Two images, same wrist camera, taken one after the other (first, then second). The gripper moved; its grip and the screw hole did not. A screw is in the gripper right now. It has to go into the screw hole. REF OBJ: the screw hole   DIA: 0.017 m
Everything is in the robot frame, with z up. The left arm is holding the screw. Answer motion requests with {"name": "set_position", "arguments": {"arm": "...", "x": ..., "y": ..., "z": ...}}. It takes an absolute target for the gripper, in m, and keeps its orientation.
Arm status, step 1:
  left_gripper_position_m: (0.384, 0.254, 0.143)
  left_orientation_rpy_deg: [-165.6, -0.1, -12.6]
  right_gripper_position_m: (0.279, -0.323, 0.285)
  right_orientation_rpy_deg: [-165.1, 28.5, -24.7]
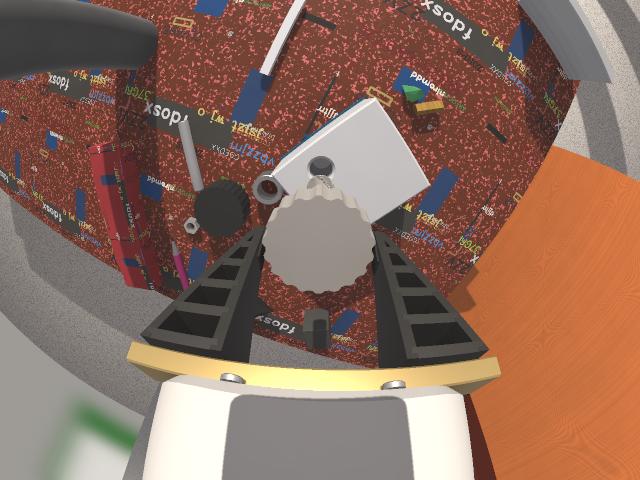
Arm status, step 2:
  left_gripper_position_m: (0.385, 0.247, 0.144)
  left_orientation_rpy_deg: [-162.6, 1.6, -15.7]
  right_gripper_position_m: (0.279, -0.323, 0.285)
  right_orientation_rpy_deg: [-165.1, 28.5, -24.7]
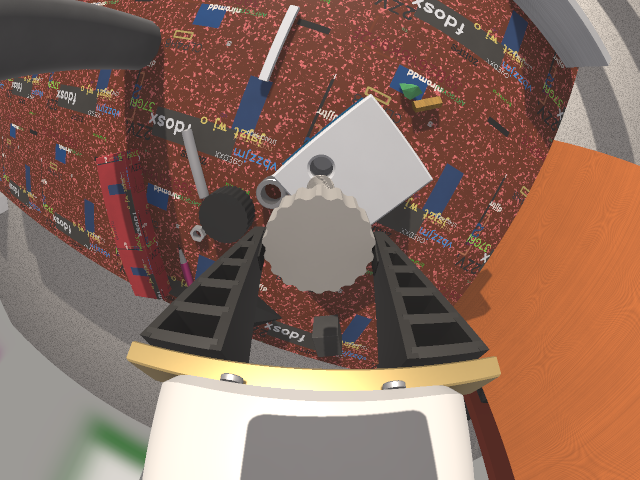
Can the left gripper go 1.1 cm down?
{"name": "set_position", "arguments": {"arm": "left", "x": 0.385, "y": 0.247, "z": 0.133}}

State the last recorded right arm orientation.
[-165.1, 28.5, -24.7]

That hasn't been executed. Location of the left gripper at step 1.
(0.384, 0.254, 0.143)
